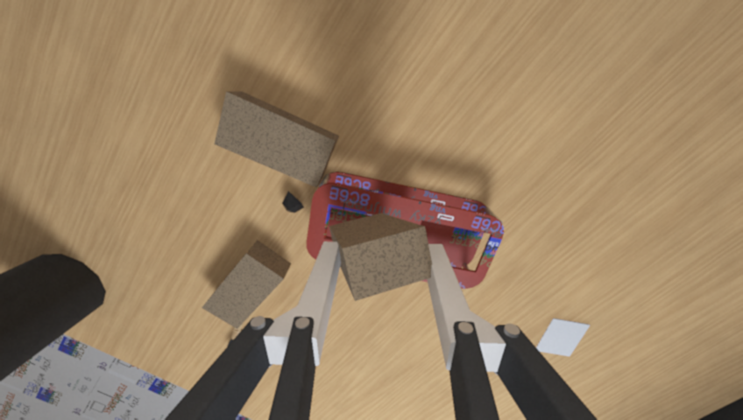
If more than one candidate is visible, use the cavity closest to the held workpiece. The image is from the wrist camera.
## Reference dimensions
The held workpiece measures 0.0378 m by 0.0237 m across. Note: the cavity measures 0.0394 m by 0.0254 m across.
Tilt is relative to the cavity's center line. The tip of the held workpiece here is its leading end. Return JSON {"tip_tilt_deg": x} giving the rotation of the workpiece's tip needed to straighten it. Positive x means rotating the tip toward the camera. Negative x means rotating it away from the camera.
{"tip_tilt_deg": 21}

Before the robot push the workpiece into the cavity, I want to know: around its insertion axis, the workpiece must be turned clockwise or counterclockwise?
Clockwise

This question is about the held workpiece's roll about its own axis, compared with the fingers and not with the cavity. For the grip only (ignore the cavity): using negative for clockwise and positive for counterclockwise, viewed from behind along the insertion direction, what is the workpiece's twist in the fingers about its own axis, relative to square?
14°

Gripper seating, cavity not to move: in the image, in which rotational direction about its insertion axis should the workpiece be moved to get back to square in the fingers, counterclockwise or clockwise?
Clockwise

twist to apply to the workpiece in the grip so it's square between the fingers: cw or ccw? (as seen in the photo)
cw

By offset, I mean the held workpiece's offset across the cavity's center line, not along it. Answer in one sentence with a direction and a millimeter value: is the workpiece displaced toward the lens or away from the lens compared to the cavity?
It is displaced 3.4 mm toward the lens.

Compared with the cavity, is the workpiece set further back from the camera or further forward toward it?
Further forward

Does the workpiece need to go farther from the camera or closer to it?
Farther from the camera, by 3.4 mm.

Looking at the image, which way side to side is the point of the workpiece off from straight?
Left

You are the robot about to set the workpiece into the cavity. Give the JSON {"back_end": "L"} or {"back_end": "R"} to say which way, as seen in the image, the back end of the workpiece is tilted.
{"back_end": "R"}

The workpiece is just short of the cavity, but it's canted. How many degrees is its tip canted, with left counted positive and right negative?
+11°

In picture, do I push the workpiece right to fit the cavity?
No
